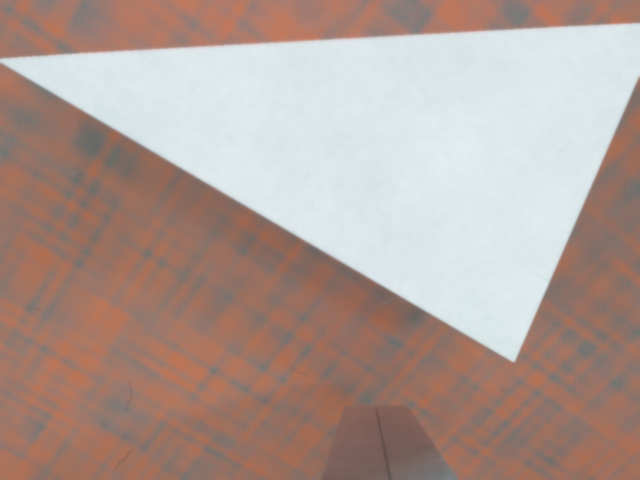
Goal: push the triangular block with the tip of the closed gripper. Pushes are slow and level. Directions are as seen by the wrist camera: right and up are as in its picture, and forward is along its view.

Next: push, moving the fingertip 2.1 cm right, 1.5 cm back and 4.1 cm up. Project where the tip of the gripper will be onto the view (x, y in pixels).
[513, 203]

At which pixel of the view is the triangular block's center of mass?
[386, 145]

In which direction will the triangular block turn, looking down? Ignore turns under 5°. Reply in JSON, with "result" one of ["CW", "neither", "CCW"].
{"result": "CCW"}
